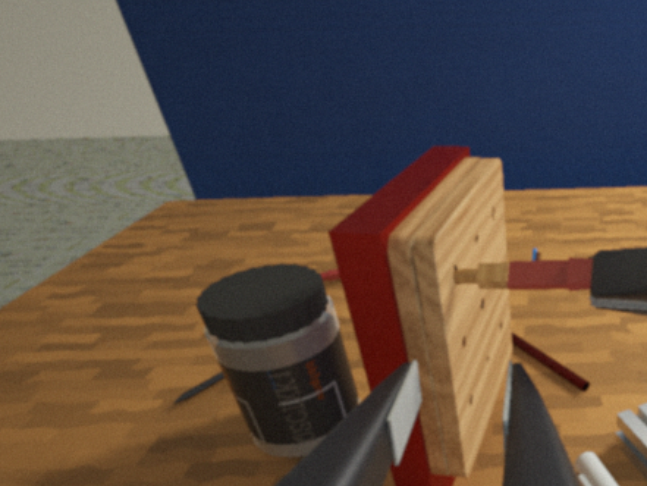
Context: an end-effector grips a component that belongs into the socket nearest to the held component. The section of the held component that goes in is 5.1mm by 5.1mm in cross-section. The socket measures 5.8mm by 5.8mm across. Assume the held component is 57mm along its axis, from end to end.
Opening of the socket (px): (455, 272)
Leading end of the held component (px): (455, 276)
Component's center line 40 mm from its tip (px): (572, 274)
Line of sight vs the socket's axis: 72.6 deg
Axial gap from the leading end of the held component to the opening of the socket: 0.3 mm
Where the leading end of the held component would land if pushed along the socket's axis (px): (454, 276)
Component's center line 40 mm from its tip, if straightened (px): (572, 283)

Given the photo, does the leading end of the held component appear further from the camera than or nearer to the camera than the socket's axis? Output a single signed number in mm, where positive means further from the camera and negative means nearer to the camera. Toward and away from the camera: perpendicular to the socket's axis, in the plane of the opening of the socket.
-1.4

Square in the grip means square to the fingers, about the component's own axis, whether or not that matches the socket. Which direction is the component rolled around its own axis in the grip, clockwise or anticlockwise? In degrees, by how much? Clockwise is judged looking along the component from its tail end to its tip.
Hard to tell from this view: somewhere between 53.0 deg clockwise and 8.0 deg clockwise. A closer look or another angle would help.

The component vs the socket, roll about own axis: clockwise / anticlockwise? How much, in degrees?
Can't tell exactly from this view: probably between 9.0 deg anticlockwise and 55.0 deg anticlockwise. A closer look or another angle would help.
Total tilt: 4.5 deg
